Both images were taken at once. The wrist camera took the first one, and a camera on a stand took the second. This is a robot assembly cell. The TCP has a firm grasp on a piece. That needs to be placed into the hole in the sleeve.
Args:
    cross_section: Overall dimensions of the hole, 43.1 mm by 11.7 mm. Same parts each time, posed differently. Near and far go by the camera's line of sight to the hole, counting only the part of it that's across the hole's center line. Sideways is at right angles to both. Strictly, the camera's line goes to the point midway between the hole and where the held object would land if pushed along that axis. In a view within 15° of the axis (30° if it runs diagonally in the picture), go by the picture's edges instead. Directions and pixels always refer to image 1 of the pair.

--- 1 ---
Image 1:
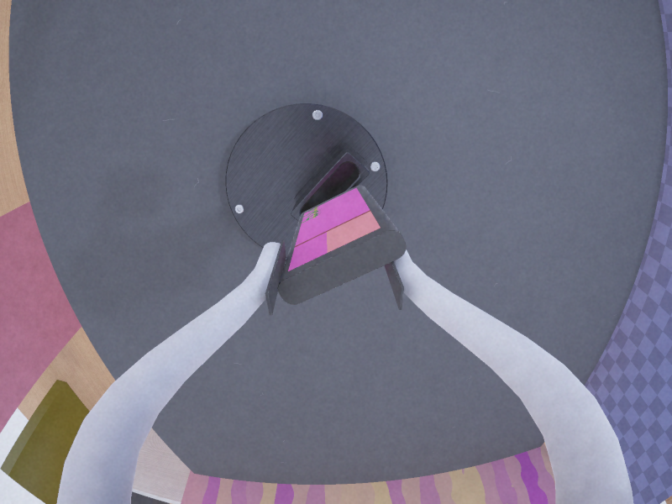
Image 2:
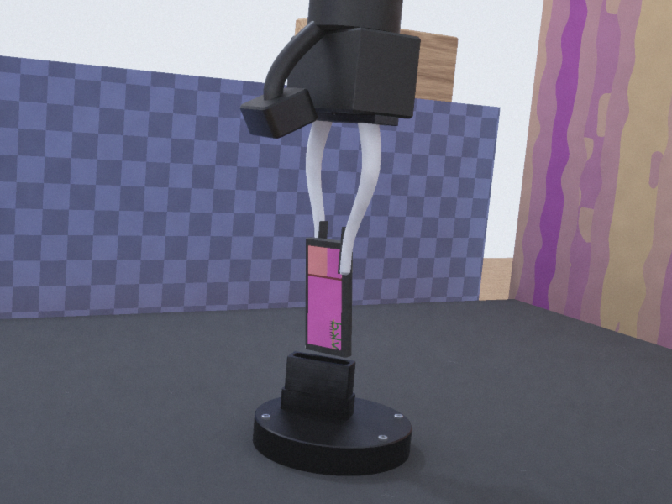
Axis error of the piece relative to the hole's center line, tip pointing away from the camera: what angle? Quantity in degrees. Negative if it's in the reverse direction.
4

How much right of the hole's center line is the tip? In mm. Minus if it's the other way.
2.8

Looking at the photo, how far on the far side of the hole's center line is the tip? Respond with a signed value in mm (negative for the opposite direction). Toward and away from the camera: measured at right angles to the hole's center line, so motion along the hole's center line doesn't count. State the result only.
6.1
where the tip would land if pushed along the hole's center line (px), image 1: (333, 204)
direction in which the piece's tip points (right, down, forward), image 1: [-0.02, -0.40, 0.92]

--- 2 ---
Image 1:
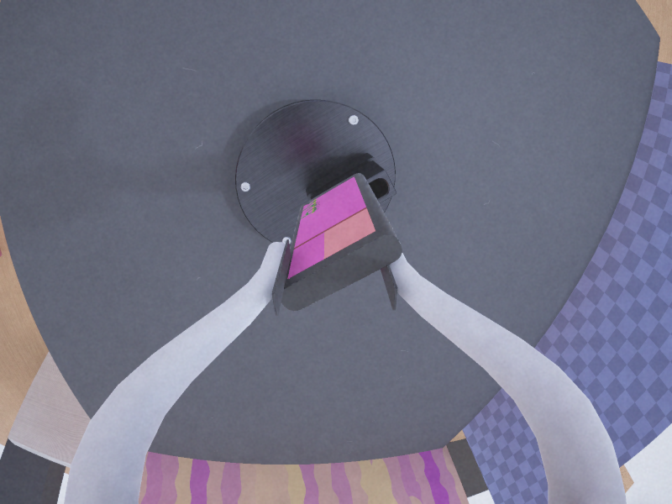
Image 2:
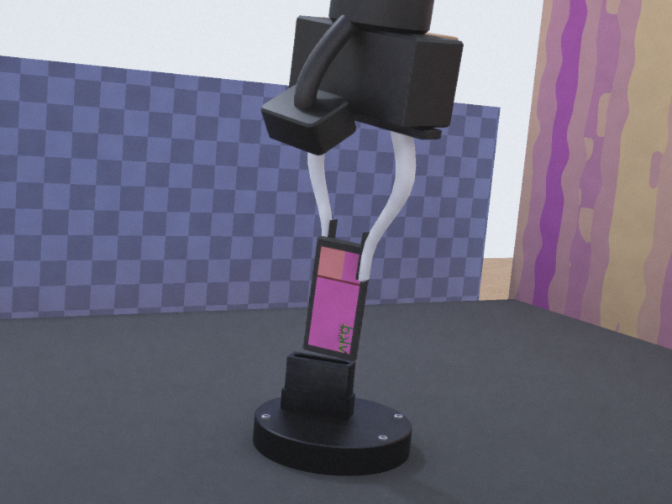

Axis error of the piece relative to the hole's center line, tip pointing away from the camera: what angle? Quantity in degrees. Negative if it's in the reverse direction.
7

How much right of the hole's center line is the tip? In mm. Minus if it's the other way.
-10.1

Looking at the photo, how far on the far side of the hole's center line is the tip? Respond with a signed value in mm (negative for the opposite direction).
-14.0
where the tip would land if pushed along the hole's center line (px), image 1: (330, 191)
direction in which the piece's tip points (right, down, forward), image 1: [-0.02, -0.48, 0.88]

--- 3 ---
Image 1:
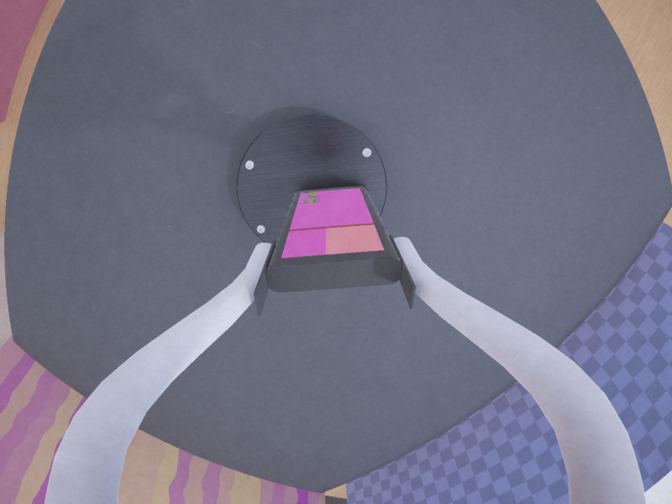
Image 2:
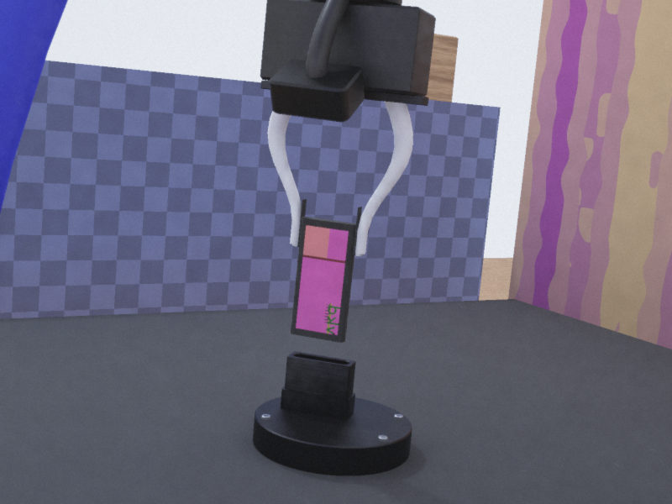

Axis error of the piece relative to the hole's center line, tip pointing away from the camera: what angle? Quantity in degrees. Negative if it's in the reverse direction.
0

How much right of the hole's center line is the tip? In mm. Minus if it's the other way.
-1.2

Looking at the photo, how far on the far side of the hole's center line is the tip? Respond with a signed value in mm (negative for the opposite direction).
-22.1
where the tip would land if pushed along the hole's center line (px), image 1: (329, 186)
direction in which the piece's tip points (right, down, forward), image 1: [-0.02, -0.48, 0.88]

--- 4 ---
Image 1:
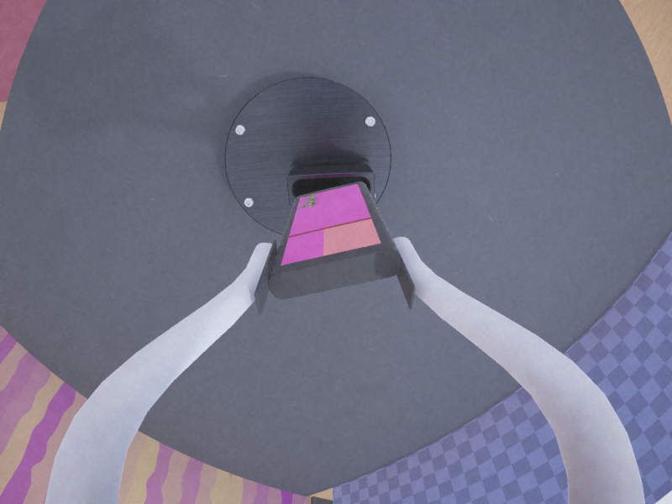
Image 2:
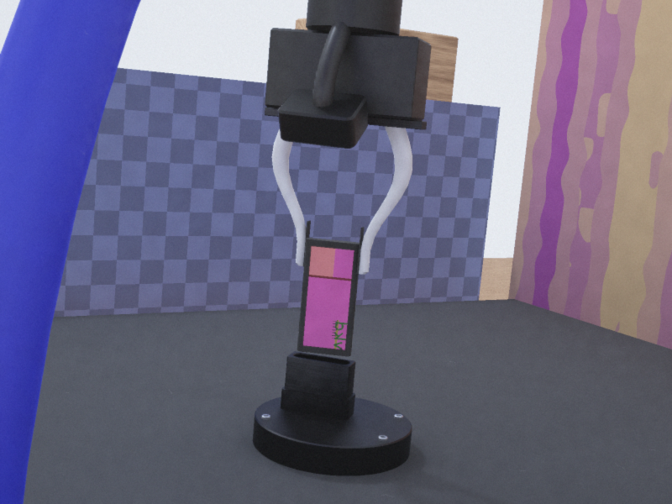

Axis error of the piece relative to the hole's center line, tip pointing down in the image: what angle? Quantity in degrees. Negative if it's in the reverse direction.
0

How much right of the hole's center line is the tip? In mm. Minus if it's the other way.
-0.4

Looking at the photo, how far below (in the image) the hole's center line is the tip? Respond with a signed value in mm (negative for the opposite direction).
3.2
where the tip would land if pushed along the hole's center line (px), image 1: (330, 194)
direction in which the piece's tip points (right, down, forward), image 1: [-0.02, -0.48, 0.88]
